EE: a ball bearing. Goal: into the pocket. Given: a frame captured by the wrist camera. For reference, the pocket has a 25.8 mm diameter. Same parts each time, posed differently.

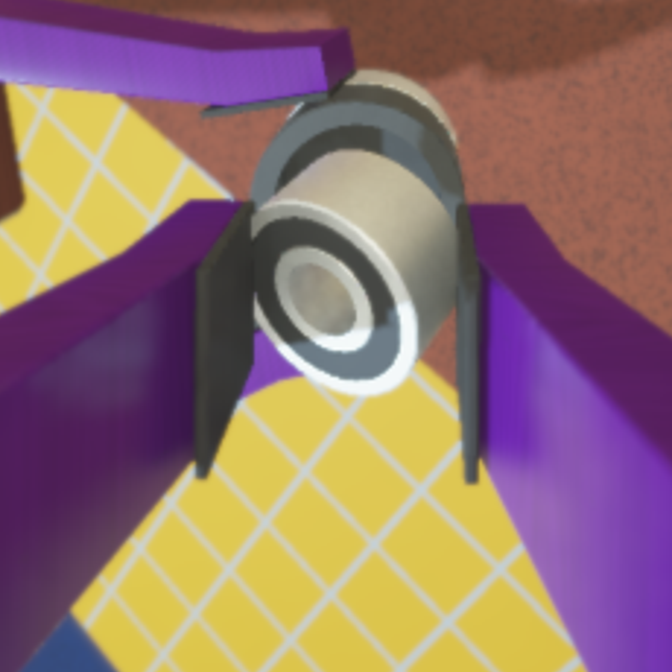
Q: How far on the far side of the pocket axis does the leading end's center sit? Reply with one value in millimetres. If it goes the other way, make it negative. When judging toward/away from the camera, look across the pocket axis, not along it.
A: -3.2
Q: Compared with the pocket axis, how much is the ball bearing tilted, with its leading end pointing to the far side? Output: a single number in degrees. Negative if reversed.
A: -21.6

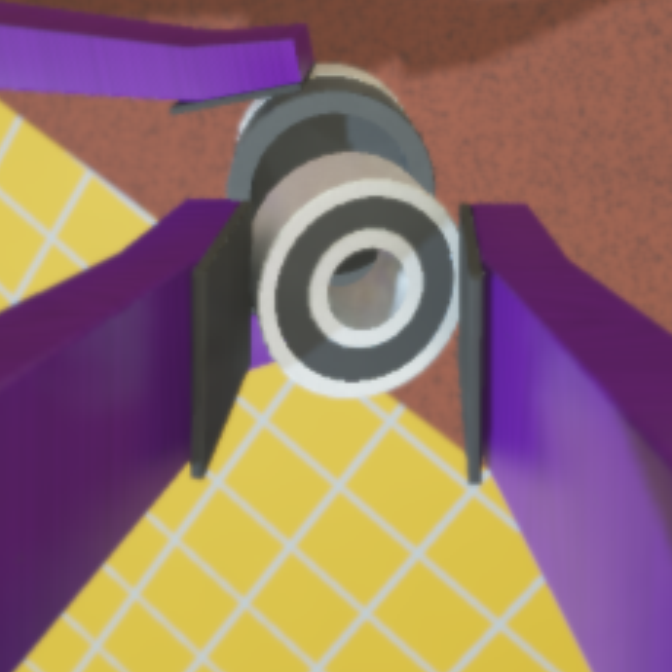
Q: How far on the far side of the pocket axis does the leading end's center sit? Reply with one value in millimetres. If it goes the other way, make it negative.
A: +0.1
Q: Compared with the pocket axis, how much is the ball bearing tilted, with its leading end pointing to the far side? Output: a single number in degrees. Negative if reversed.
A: -1.8

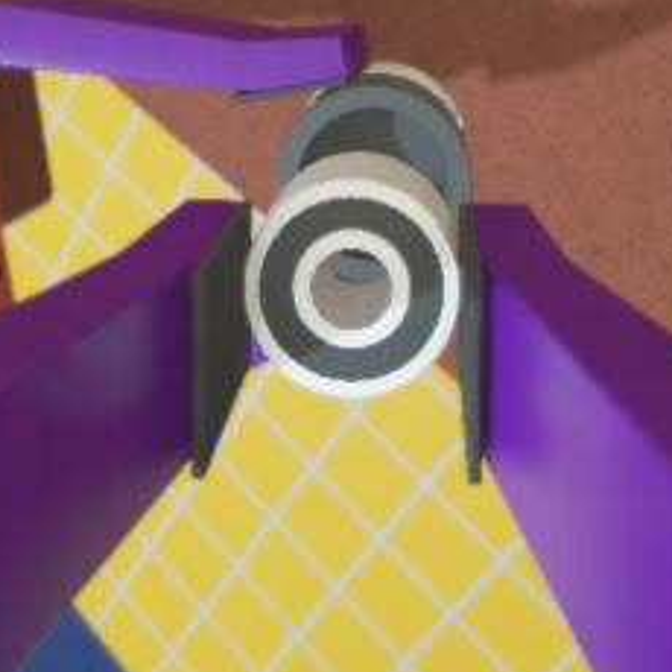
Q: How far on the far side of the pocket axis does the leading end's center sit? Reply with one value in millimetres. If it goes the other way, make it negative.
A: -0.1
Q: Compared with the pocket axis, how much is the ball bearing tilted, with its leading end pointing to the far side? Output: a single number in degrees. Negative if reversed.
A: -0.4

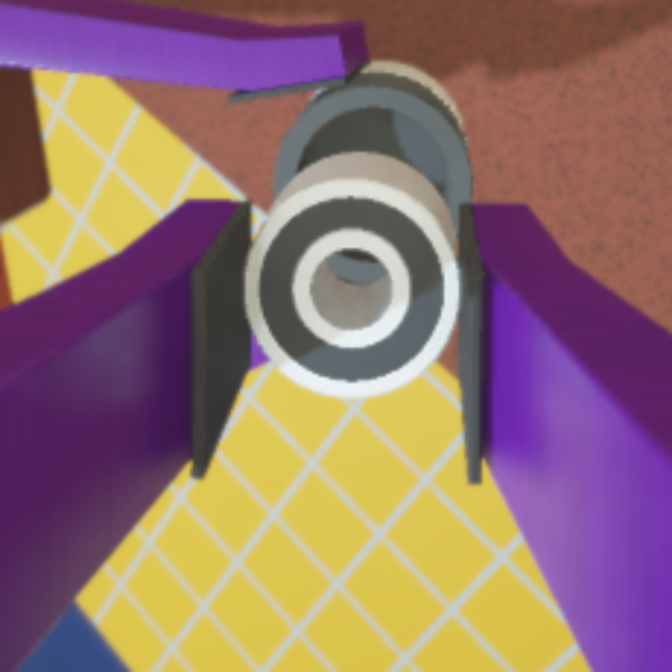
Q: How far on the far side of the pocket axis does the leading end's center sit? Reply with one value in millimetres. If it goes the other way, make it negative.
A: 0.0
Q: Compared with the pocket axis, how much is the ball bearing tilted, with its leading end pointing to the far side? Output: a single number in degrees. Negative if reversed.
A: 0.0

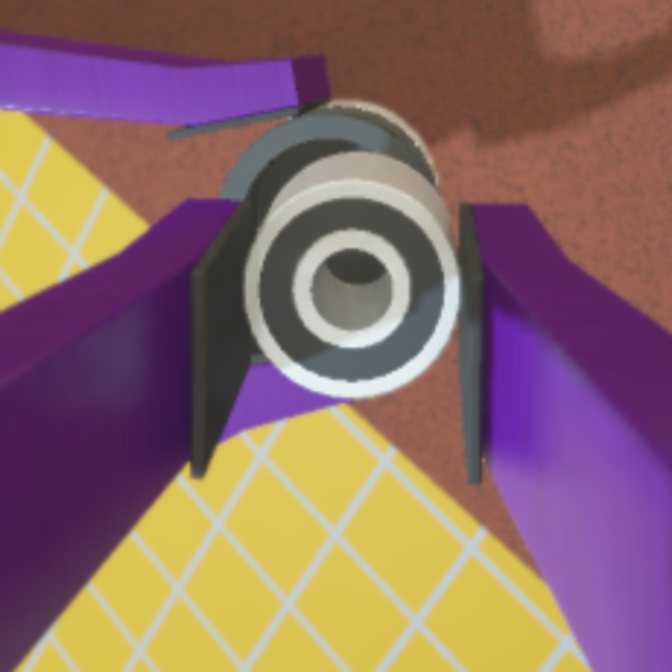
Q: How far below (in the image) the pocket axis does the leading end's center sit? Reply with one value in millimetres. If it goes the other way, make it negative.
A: 0.0
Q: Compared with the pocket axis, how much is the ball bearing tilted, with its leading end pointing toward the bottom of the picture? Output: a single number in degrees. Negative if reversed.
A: -7.7

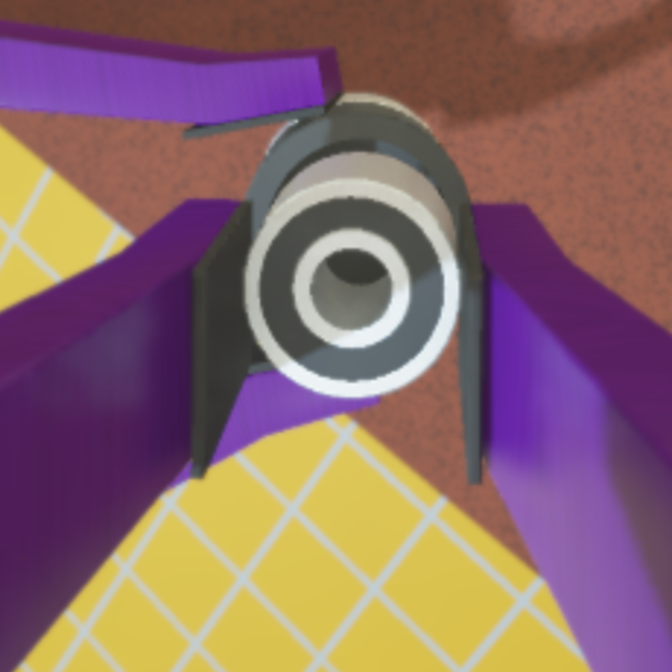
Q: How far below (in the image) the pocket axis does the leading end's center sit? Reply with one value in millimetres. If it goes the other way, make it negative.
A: 0.0
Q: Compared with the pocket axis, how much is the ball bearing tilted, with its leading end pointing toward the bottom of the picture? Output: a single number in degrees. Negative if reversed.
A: -4.8

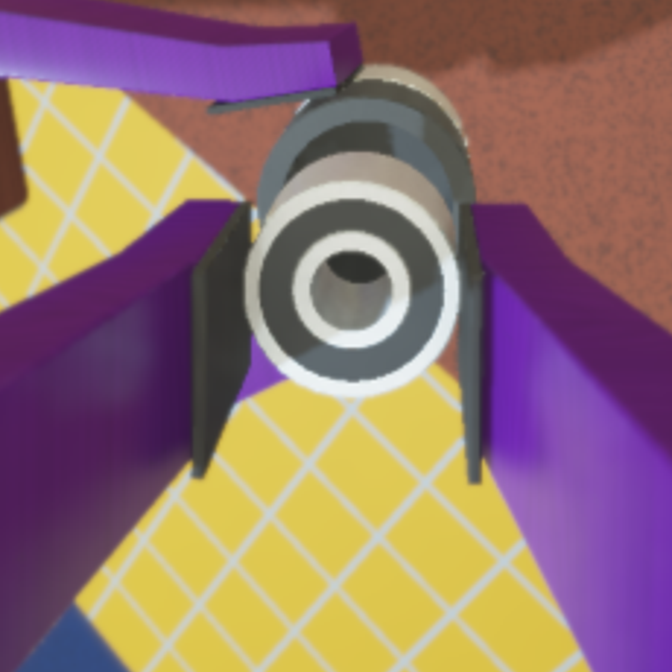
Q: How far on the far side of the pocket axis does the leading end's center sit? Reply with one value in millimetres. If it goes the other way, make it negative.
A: -0.1
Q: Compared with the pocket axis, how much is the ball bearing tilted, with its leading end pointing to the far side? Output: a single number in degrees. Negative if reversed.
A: 0.0

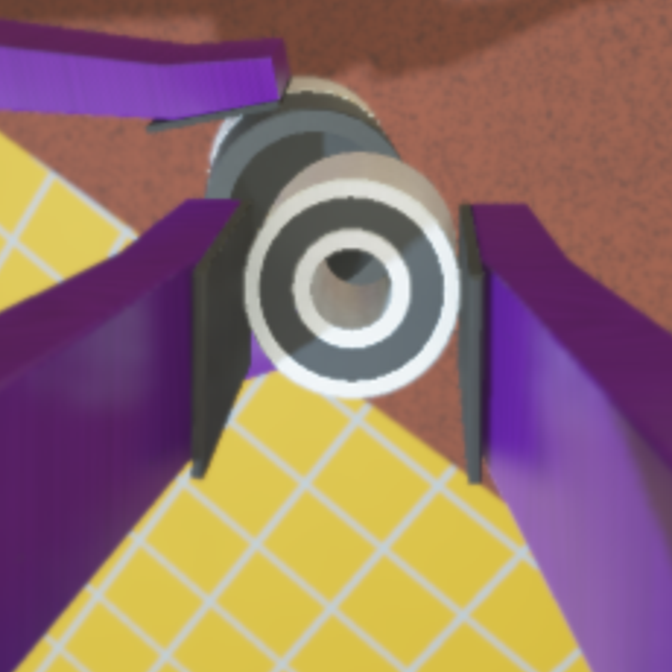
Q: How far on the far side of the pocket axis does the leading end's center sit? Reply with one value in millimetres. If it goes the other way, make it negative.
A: -1.9
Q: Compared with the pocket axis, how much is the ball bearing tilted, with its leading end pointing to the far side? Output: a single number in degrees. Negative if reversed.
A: +4.3
